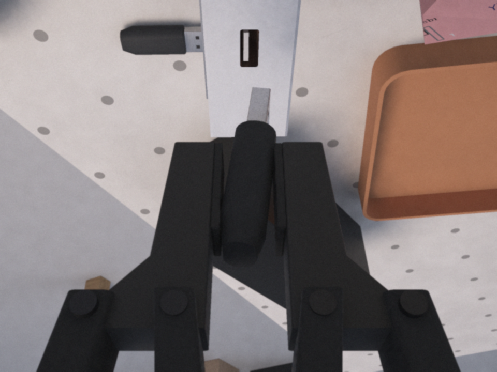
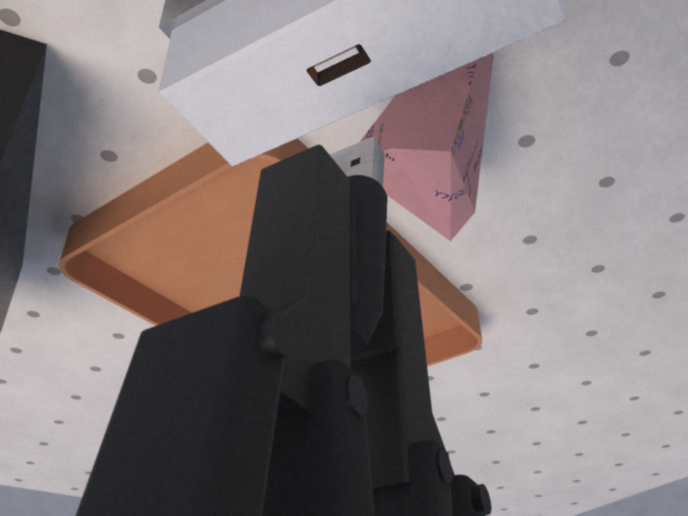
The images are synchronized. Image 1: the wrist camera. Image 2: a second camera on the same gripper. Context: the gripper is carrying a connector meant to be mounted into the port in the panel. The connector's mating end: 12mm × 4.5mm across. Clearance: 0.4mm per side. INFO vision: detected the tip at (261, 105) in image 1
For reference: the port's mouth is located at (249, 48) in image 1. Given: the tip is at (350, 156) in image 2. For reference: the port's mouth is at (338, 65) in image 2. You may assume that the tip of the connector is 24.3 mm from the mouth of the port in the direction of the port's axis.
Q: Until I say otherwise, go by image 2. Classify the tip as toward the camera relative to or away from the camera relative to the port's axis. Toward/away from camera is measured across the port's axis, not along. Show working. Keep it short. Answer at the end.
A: Image 2: tip at (350, 156), port at (338, 65)
Image 1: tip at (261, 105), port at (249, 48)
Let g be the gap along the axis, d the offset away from image 2's camera, and s the offset to the right in image 2
s ≈ 2.0 mm
In image 2 it looks 16.0 mm out along the axis: 0.61 g + 0.79 d - 0.01 s = 16.0
In image 1 it looks 2.2 mm across the axis (right is positive): 0.85 d + 0.52 s = 2.2
Solving: g = 24.5 mm, d = 1.4 mm
Final answer: away
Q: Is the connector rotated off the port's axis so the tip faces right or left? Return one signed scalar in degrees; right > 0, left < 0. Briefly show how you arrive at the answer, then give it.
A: Tip at (350, 156)
10 mm back along its center line: (346, 192)
If it were straight, that would be at (351, 197)
The difference has a component of 4.8 px left
At about 5.74 px/mm, that's 4.8 / 5.74 = 0.8 mm
Its back end leans asin(0.8 / 10) = 5° that way, so its tip points right
Final answer: 5
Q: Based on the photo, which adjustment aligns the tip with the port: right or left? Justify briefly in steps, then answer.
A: Tip at (350, 156), port at (338, 65)
Gap along the axis ≈ 24.3 mm
Pushed straight in, it lands at (348, 71)
Its miss has a component of 9.9 px right
Scale that way ≈ 4.91 px/mm
Offset = 9.9 / 4.91 = 2.0 mm
Final answer: left
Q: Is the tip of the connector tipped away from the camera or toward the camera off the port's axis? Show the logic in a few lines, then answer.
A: If it were straight, the connector would be seen about 45° from end-on
It's seen about 38° from end-on
Its back end leans 45 - 38 = 7° toward the camera, so its tip points away from the camera
Final answer: away
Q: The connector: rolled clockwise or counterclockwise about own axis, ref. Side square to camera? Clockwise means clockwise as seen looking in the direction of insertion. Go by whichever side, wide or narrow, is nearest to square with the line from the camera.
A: counterclockwise
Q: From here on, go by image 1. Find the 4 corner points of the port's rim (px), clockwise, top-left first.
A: (239, 29), (259, 29), (258, 67), (240, 67)
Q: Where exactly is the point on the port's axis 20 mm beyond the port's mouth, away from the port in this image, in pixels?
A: (251, 97)
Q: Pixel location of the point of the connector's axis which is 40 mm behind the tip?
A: (241, 242)
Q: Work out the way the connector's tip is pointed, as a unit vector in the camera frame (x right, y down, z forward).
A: [0.12, -0.79, 0.60]
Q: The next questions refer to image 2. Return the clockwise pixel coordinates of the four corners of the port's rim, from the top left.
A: (304, 69), (359, 42), (372, 62), (318, 87)
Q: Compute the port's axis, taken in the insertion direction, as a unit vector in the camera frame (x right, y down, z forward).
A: [-0.01, -0.80, 0.60]
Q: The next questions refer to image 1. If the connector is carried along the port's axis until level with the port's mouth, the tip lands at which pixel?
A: (257, 45)
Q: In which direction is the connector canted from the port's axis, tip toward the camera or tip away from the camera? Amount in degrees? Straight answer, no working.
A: 0 degrees
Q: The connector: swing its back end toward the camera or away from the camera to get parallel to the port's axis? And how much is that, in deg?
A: 0 degrees
